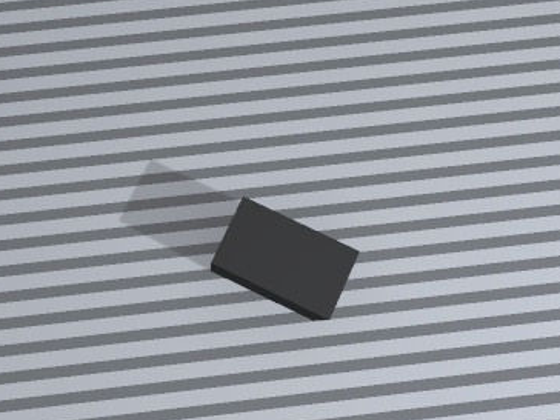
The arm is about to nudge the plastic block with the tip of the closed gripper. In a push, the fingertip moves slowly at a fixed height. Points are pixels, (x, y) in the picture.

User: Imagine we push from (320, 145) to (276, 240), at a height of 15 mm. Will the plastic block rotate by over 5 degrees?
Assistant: Yes
